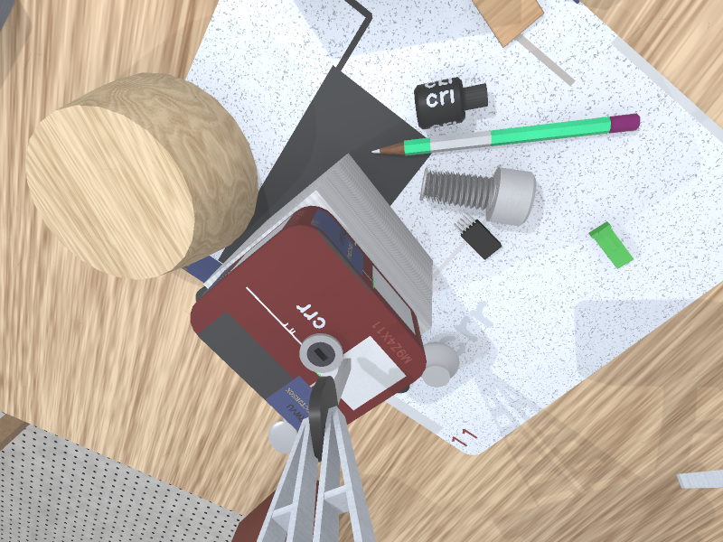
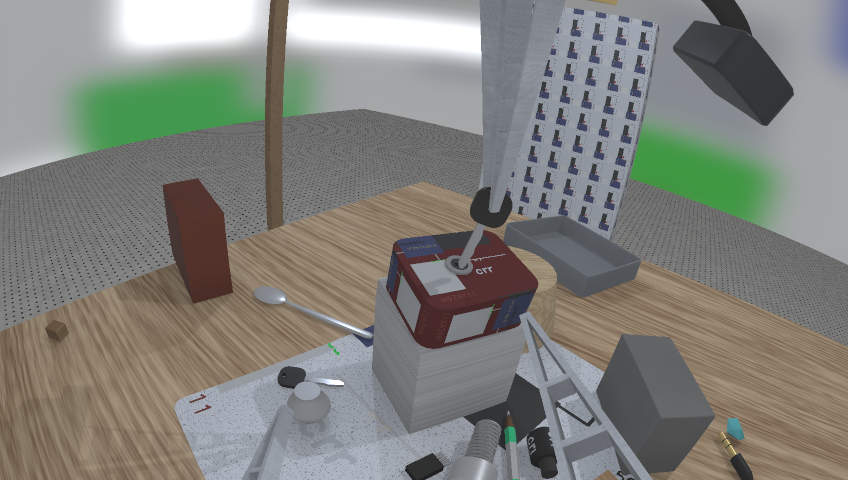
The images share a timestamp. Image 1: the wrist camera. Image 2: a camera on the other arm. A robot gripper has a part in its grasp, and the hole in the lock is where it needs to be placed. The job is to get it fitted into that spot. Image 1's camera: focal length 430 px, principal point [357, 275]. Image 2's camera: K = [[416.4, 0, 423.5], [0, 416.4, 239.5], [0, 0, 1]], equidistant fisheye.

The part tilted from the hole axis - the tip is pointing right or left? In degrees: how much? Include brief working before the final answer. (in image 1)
Tip at [348, 360]
50 mm back along its center line: [321, 427]
If it were straight, that would be at [340, 451]
The difference has a component of 22.5 px left
At about 3.38 px/mm, that's 22.5 / 3.38 = 6.7 mm
Its back end leans asin(6.7 / 50) = 8° that way, so its tip points right
Answer: right, 8°
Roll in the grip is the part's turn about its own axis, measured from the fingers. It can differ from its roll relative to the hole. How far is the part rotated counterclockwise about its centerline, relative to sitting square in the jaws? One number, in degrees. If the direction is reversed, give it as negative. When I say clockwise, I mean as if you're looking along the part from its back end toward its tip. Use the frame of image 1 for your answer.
-21
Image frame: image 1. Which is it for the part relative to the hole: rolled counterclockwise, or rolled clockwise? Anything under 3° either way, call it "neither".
clockwise
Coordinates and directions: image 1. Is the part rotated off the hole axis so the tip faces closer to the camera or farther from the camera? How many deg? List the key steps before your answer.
Tip at [348, 360]
50 mm back along its center line: [321, 427]
If it were straight, that would be at [340, 451]
The difference has a component of 18.9 px closer to the camera
At about 2.68 px/mm, that's 18.9 / 2.68 = 7.1 mm
Its back end leans asin(7.1 / 50) = 8° that way, so its tip points farther from the camera
Answer: farther, 8°
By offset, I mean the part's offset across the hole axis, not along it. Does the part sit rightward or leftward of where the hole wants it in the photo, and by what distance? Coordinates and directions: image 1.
Rightward, 11.5 mm
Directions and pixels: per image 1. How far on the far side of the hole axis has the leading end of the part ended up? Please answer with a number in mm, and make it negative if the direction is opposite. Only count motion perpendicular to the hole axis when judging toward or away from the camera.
-3.0
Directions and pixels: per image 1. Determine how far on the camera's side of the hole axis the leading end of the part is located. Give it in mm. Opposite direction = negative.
3.0
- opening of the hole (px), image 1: [321, 354]
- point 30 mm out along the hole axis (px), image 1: [312, 399]
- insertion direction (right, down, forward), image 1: [0.02, -0.36, 0.93]
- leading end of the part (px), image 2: [460, 267]
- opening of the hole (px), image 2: [459, 264]
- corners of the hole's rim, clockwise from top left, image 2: [454, 263], [462, 262], [464, 264], [456, 266]
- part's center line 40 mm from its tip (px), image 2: [488, 213]
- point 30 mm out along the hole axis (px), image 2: [470, 226]
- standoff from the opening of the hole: 6.3 mm
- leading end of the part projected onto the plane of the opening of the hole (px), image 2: [458, 275]
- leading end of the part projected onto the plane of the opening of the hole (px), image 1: [348, 352]
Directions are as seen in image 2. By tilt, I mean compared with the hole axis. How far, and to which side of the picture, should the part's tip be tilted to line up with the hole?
9° to the right
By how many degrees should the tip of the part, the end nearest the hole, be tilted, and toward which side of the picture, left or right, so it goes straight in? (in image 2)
9° to the right
